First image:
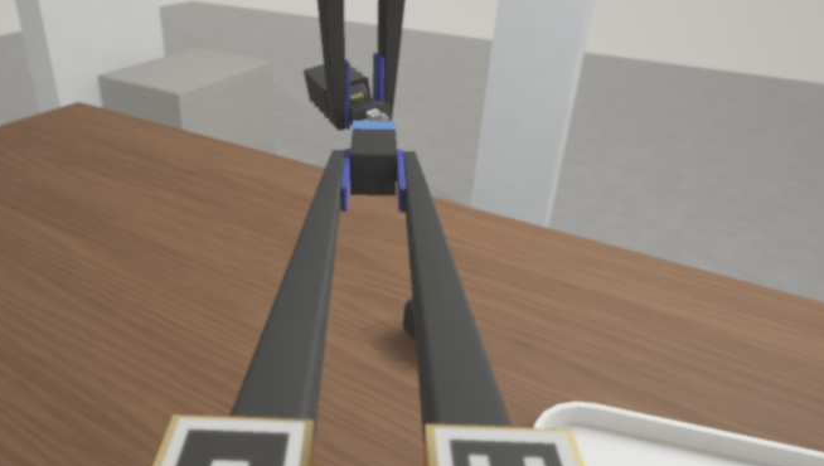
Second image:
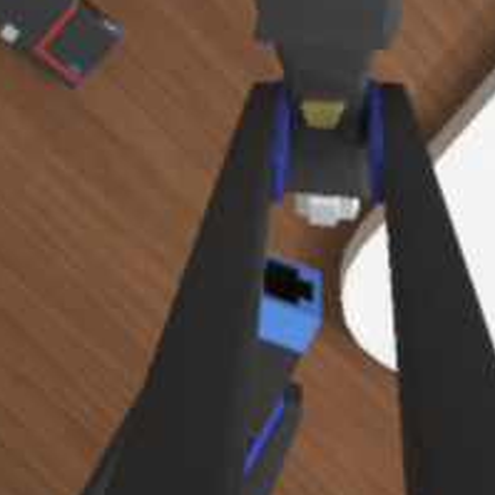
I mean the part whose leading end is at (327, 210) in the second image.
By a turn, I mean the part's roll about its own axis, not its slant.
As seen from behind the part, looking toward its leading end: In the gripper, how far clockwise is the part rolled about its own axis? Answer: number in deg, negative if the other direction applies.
10
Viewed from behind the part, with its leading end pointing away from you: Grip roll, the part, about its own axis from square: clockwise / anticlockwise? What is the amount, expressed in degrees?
Clockwise, 10 degrees
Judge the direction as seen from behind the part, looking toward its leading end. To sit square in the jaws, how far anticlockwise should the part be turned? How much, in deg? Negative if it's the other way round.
10
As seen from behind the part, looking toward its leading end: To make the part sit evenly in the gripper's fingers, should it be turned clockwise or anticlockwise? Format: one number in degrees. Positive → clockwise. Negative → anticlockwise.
-10
